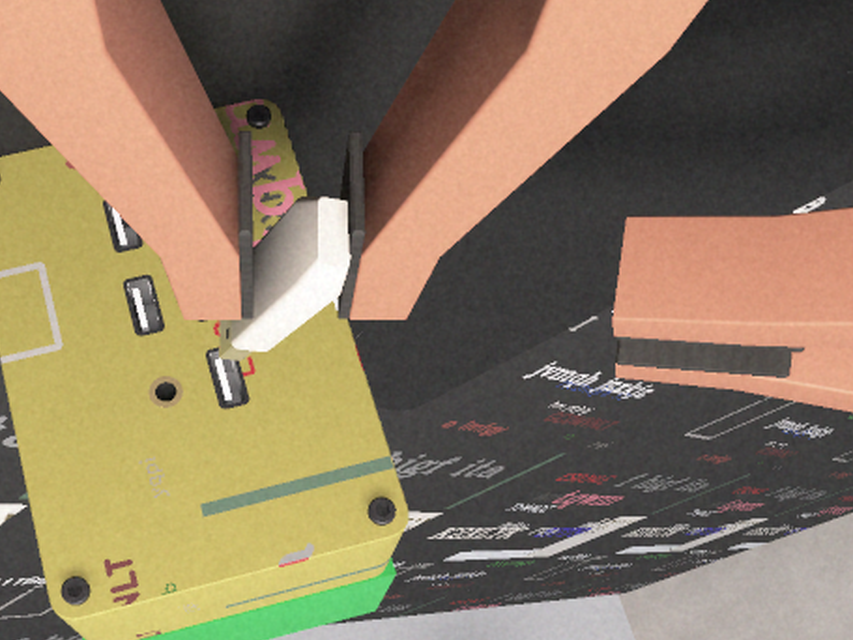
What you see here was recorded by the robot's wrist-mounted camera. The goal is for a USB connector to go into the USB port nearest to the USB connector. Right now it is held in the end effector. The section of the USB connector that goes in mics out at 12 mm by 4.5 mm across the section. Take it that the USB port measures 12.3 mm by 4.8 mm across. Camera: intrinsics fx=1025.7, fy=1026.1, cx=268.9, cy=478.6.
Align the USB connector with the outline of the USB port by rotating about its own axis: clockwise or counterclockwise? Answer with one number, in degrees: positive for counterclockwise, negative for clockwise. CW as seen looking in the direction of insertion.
14
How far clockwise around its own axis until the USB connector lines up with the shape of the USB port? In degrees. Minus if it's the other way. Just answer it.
-14
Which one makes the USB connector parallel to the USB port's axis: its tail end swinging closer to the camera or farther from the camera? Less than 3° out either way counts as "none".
Farther
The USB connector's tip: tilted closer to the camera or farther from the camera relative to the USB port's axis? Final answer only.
Farther
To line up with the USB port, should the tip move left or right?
Left
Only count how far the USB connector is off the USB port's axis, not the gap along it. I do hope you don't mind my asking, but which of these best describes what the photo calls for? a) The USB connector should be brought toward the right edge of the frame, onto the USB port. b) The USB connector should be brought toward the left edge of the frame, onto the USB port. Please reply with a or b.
b
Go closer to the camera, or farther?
Farther.
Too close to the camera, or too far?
Too close.
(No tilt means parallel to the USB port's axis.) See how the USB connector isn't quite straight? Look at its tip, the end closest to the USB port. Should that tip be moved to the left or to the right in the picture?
Right
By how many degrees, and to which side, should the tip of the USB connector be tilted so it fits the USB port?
18° to the right
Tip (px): (230, 329)
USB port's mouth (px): (227, 376)
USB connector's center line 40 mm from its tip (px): (308, 256)
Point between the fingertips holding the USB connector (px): (294, 274)
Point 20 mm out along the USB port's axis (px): (223, 335)
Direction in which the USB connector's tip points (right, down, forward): [-0.33, 0.14, 0.93]
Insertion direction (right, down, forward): [0.00, 0.30, 0.95]
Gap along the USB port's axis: 24.0 mm
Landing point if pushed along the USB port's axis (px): (235, 379)
